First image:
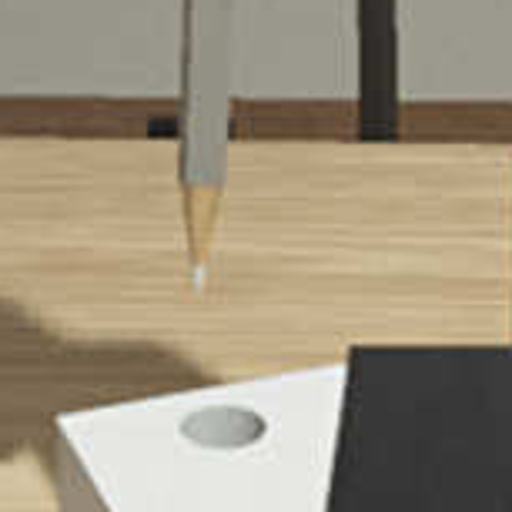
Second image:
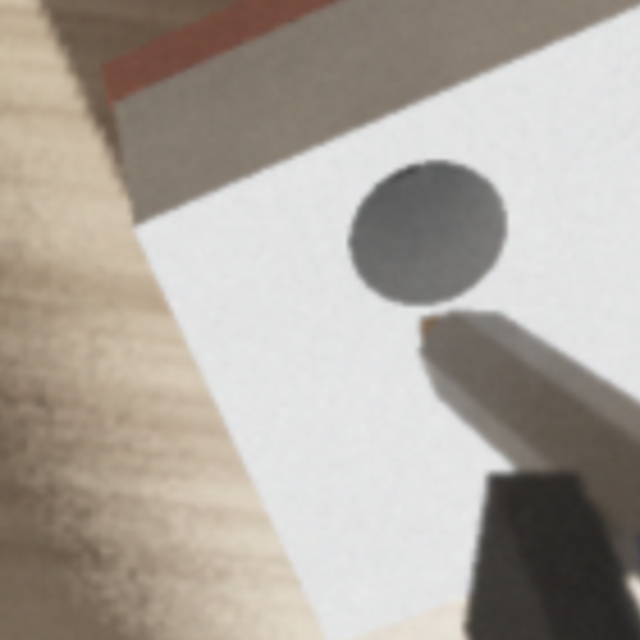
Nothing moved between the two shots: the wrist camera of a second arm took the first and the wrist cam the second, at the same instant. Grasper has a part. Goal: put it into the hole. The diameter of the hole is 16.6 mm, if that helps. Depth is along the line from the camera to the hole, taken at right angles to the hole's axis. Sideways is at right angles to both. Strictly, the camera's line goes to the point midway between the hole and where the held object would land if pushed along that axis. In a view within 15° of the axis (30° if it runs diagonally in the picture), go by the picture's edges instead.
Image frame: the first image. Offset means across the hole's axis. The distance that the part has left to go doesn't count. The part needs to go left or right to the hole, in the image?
Right
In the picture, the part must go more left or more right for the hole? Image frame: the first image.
More right
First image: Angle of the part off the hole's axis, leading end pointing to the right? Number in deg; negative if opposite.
0
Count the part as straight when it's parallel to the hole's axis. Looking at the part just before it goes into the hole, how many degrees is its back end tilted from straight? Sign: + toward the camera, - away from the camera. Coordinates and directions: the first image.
-18°
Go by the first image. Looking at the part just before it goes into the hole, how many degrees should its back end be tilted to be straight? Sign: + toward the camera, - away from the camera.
+18°
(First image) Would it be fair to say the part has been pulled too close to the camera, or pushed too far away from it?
pushed
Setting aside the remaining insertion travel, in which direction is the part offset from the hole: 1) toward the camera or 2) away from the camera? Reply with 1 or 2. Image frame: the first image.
2
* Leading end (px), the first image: [197, 291]
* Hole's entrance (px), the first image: [223, 426]
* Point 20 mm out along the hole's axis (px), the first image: [226, 333]
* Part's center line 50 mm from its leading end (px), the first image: [207, 17]
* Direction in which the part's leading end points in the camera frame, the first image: [-0.06, 0.99, 0.10]
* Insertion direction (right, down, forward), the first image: [-0.11, 0.91, 0.40]
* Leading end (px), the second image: [422, 319]
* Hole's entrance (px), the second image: [427, 235]
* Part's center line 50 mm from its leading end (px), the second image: [558, 423]
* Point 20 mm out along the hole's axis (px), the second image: [465, 321]
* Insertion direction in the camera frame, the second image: [0.00, -0.56, 0.83]
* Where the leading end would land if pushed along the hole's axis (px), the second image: [376, 204]
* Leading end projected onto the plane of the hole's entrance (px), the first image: [194, 416]
